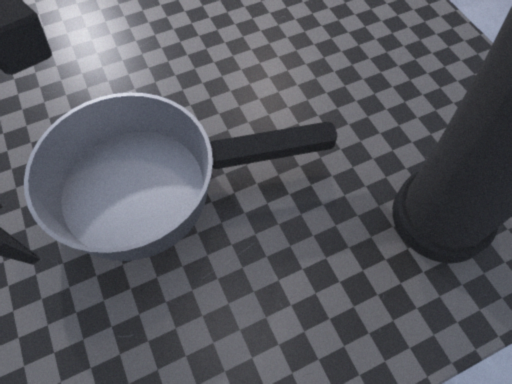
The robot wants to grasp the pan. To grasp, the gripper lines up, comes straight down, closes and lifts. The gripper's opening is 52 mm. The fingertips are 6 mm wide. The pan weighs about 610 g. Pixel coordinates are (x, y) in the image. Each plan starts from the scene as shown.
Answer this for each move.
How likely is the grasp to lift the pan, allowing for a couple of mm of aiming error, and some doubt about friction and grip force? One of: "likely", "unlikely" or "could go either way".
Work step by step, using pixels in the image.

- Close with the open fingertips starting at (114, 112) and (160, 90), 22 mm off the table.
Way in: a finger hits the pan at (106, 96).
Answer: unlikely

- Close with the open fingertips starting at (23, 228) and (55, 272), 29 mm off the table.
Way in: clear.
Between the pads: nothing. They close 10 mm to the side of it.
Answer: unlikely
